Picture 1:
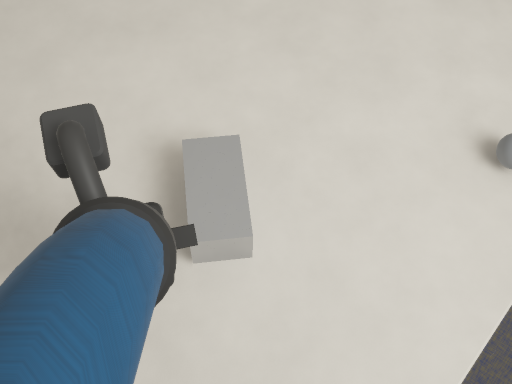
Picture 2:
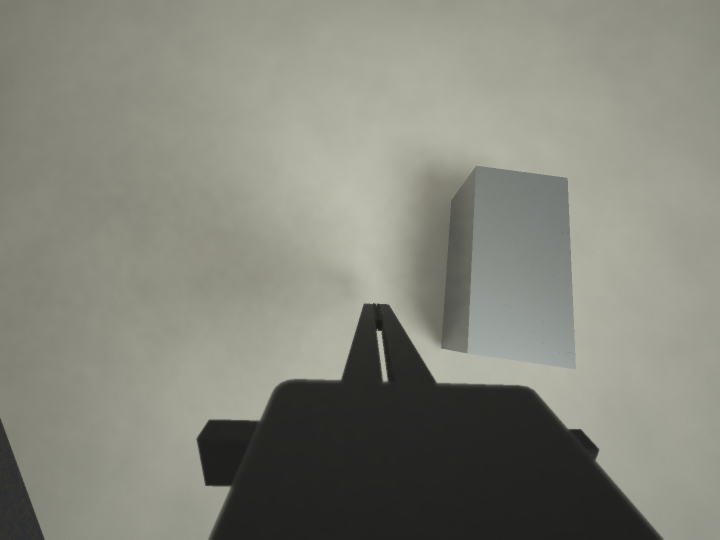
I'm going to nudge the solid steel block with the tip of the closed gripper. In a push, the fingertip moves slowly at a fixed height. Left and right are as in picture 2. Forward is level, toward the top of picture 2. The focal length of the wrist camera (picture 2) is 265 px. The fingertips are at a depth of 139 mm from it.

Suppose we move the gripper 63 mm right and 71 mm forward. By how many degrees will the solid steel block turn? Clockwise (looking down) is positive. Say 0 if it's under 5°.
20
